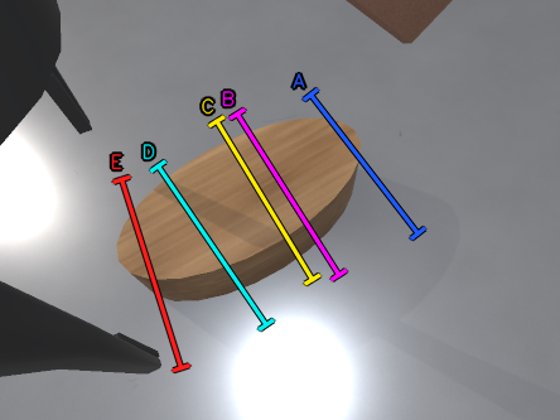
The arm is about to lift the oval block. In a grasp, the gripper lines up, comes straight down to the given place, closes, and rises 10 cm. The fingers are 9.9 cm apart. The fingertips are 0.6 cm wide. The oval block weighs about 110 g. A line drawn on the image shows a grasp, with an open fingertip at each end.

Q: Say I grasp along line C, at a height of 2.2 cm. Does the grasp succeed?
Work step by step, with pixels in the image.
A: Open fingertips: (216, 121) and (312, 279)
Way in: clear.
The fingers overlap it by 1.1 cm from their tips.
Width at the pads: 5.7 cm
Once gripped, the pads press on it about 5° from head-on.
Weight: about 110 g
Center of mass: (249, 208), 0.7 cm horizontally from the middle of where it's gripped
The pads can hold that.
Answer: Yes.
